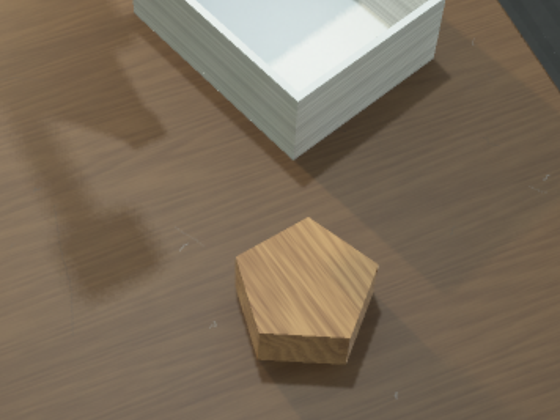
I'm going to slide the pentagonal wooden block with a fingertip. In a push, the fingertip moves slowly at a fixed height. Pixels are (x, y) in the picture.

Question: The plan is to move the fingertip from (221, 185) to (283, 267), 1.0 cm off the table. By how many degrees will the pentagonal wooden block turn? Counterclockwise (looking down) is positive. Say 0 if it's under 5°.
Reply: 0
